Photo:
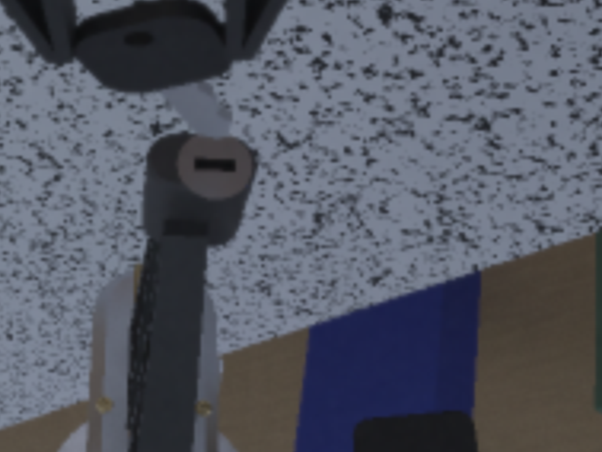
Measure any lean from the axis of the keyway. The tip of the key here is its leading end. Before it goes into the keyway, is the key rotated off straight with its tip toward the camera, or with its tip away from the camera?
It's rotated with its tip away from the camera.
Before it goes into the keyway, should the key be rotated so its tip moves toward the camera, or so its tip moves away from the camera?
It should be rotated so its tip moves toward the camera.
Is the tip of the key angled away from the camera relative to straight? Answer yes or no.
yes
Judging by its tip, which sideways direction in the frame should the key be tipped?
Left
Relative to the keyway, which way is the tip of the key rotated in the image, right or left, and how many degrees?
Right, 22.2 degrees
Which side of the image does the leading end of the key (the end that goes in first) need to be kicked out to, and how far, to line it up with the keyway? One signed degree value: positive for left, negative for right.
22.2°
